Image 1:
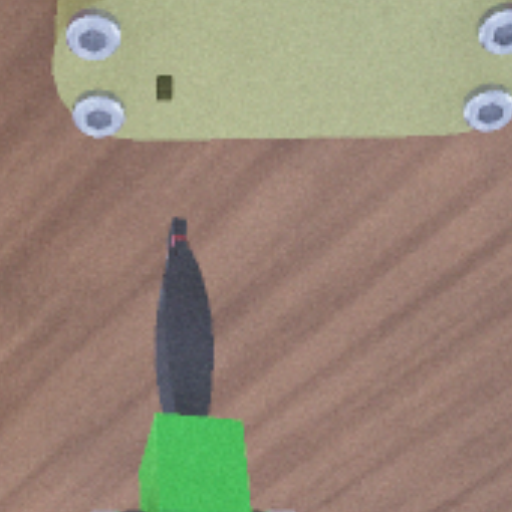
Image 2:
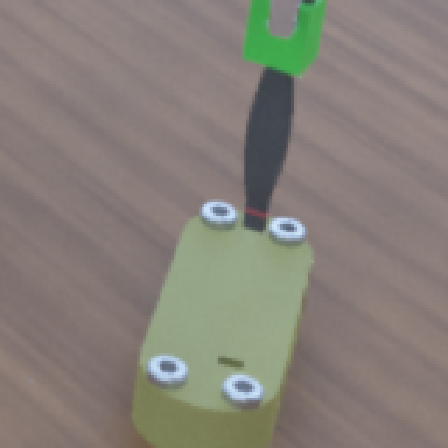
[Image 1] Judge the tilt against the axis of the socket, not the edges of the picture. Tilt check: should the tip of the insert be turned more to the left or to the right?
right
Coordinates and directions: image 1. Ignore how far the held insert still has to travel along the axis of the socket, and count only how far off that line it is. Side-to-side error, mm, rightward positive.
1.2 mm
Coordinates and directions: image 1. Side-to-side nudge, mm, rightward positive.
-1.2 mm
